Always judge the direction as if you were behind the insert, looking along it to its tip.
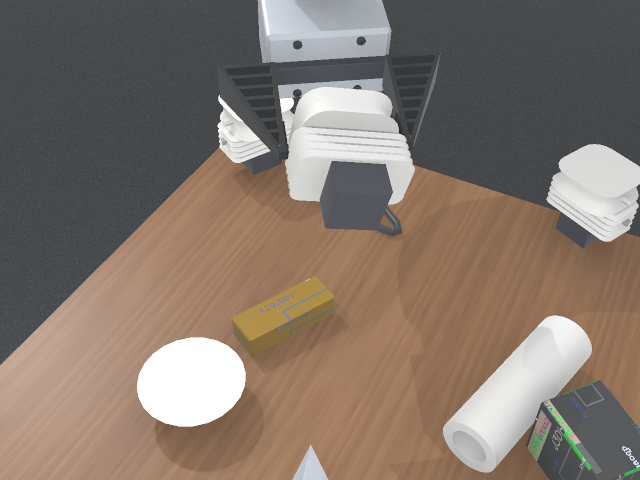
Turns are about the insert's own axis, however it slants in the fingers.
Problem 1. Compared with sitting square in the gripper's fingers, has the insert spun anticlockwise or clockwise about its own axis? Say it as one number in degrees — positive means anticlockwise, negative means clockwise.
11
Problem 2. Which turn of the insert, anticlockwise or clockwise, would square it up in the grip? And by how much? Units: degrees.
Clockwise, 11°
